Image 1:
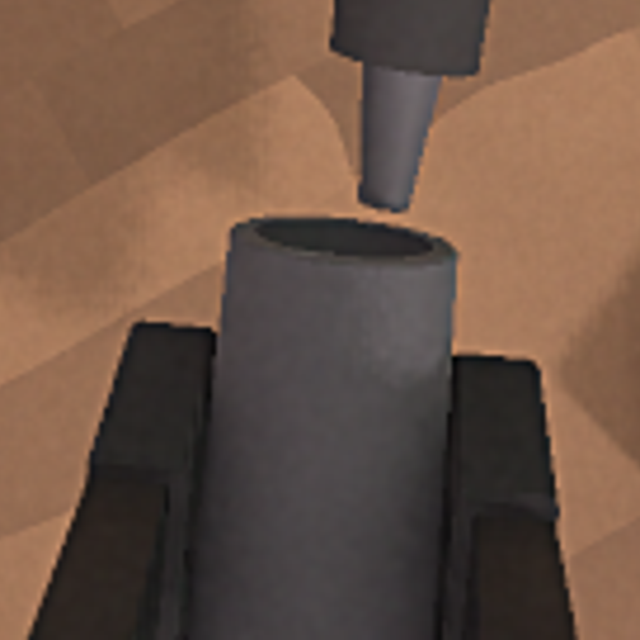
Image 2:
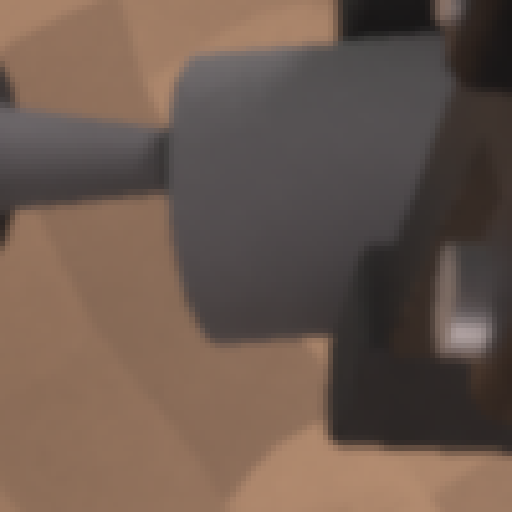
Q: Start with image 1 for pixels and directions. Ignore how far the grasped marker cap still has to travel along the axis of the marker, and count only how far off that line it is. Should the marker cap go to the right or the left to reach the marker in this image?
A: The right
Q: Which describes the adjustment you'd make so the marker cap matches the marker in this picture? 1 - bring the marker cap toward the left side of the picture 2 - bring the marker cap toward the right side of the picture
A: 2
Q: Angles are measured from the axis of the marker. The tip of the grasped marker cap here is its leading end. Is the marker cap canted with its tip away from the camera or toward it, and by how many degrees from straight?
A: Tip away from the camera, 5°
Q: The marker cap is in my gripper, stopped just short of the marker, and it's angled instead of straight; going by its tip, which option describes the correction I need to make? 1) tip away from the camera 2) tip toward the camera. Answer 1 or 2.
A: 2
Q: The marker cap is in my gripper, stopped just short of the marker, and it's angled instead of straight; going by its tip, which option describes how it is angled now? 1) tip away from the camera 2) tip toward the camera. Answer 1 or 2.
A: 1
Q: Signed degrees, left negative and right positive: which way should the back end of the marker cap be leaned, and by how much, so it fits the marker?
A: -4°
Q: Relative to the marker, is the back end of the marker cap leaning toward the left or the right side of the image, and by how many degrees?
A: Toward the right side, 4 degrees
